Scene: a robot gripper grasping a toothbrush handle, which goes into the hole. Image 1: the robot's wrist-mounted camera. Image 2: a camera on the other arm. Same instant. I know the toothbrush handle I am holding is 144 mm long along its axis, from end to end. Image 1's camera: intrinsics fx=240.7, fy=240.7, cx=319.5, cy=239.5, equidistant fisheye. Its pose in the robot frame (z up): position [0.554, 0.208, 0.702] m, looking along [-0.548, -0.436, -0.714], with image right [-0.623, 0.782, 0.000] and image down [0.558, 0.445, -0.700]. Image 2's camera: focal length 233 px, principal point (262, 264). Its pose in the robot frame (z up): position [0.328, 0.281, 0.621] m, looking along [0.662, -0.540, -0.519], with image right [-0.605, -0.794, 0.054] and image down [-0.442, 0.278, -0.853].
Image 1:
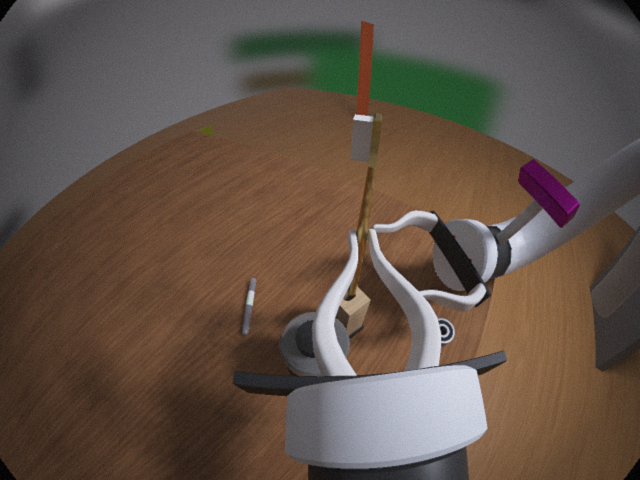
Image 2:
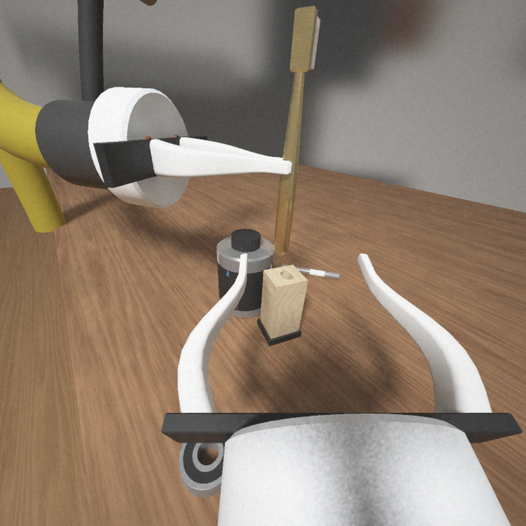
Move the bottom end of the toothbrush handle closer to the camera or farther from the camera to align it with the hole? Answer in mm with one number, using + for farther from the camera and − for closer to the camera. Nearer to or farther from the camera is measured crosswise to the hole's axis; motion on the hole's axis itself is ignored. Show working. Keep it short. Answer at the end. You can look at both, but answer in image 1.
Image 1: bottom at (351, 291), hole at (349, 295)
Image 2: bottom at (280, 253), hole at (286, 275)
Let g be the gap along the axis, d the offset away from image 1's camera, and s the offset to the right in image 1
s ≈ 0.8 mm
In image 1 it looks 3.9 mm out along the axis: 0.53 g + 0.85 d = 3.9
In image 2 it looks 17.2 mm out along the axis: 0.84 g - 0.17 d - 0.52 s = 17.2
Solving: g = 19.4 mm, d = -7.5 mm
Answer: 7.5

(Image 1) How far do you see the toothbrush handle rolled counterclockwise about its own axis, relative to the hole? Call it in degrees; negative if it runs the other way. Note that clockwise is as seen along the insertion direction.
40

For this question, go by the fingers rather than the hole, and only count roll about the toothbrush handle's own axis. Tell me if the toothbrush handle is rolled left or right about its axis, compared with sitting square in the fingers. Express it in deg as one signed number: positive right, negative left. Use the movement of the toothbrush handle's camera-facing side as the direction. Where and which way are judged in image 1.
-13
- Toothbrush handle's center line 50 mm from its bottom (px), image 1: (358, 252)
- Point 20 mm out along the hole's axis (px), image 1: (351, 283)
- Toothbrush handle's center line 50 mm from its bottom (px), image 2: (286, 192)
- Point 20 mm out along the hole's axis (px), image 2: (289, 255)
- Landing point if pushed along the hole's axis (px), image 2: (278, 273)
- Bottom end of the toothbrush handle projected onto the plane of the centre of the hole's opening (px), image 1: (349, 302)

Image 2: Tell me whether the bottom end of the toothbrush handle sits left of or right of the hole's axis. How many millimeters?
Left, 7.4 mm

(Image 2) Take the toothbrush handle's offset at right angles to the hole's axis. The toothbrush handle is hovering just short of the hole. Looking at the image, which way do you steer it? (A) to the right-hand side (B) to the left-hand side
A
